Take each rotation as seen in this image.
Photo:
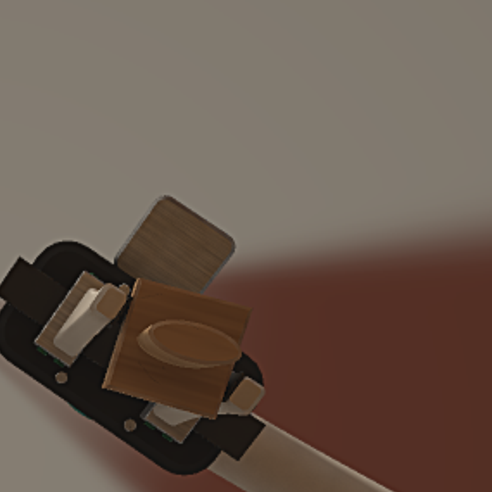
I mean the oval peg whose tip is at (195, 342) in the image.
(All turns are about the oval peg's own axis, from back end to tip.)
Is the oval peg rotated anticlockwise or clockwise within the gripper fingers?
anticlockwise
